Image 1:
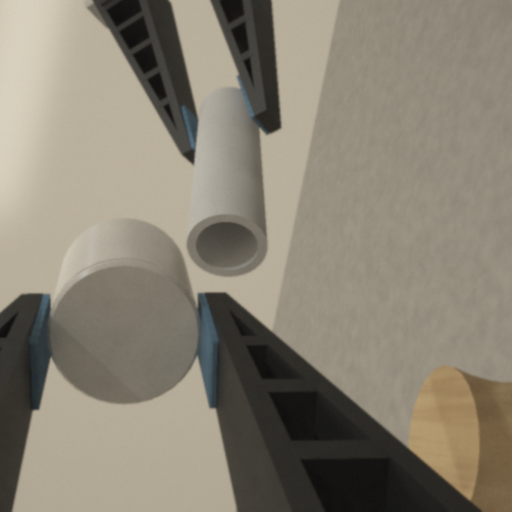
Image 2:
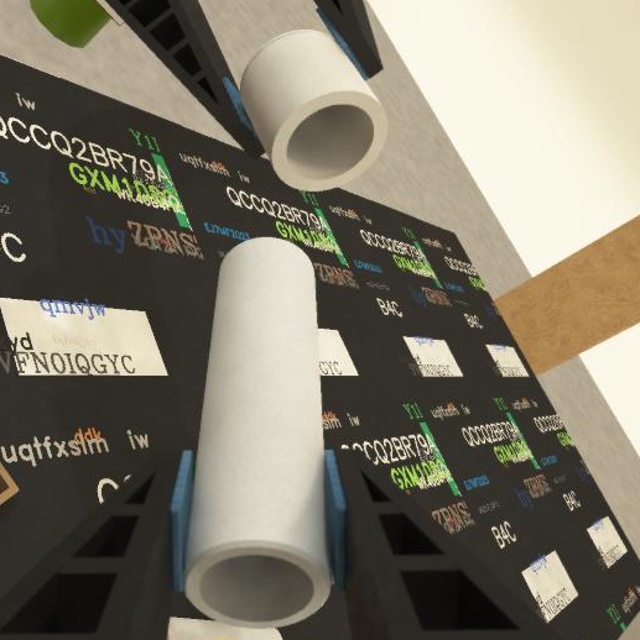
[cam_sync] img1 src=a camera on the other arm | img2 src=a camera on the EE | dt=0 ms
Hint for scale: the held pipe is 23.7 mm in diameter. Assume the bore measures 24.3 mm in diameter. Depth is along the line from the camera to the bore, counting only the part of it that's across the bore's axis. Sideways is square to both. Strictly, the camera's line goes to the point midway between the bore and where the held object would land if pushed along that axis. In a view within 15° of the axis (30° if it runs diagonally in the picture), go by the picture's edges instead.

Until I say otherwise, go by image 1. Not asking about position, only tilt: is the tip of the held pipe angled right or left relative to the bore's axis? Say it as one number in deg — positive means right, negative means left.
-13

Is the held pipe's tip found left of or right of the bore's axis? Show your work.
Tip at (226, 246), bore at (124, 279)
Gap along the axis ≈ 25.8 mm
Pushed straight in, it lands at (242, 280)
Its miss has a component of 115.2 px right
Scale that way ≈ 3.92 px/mm
Offset = 115.2 / 3.92 = 29.4 mm
So: Right

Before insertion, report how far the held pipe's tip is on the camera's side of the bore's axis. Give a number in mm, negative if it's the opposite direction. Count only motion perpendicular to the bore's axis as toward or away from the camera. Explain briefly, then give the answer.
Image 1: tip at (226, 246), bore at (124, 279)
Image 2: tip at (266, 277), bore at (330, 143)
Let g be the gap along the axis, d the offset away from image 1's camera, and s the offset to the right in image 1
s ≈ 29.4 mm
In image 1 it looks 9.2 mm out along the axis: 0.38 g - 0.9 d + 0.22 s = 9.2
In image 2 it looks 20.2 mm out along the axis: 0.69 g + 0.71 d - 0.11 s = 20.2
Solving: g = 25.9 mm, d = 7.9 mm
So: -7.9

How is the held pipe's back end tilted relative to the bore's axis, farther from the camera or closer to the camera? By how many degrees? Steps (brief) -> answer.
Tip at (226, 246)
50 mm back along its center line: (228, 157)
If it were straight, that would be at (205, 201)
The difference has a component of 40.1 px closer to the camera
At about 2.64 px/mm, that's 40.1 / 2.64 = 15.2 mm
Its back end leans asin(15.2 / 50) = 18° that way, so its tip points farther from the camera
So: Closer, 18 degrees
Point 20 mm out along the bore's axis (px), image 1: (124, 252)
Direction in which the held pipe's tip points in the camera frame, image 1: [-0.13, 0.51, -0.85]
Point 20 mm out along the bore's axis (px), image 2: (359, 192)
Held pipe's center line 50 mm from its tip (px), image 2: (261, 425)
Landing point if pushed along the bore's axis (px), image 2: (238, 209)
